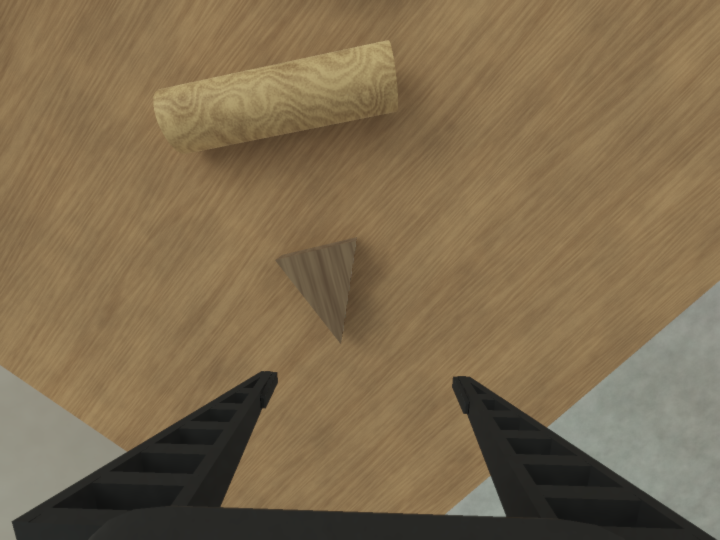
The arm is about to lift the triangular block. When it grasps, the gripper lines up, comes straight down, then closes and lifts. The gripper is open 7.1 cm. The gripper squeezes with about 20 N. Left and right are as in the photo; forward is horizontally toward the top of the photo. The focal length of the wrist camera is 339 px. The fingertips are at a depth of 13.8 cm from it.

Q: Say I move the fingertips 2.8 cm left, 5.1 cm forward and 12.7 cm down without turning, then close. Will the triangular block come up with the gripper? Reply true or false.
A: false

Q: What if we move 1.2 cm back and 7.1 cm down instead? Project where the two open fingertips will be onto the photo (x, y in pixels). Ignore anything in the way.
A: [308, 334] and [423, 336]

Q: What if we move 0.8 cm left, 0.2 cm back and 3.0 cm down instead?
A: [277, 348] and [420, 351]

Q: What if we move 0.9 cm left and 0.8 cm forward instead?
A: [255, 359] and [431, 364]

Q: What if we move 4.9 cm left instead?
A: [159, 375] and [330, 380]

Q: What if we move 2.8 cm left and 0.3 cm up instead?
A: [207, 379] and [383, 384]

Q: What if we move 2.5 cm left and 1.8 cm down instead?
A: [233, 355] and [387, 359]

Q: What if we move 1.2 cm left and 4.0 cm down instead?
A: [274, 336] and [409, 339]

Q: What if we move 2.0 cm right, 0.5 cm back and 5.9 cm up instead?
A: [297, 524] and [594, 534]
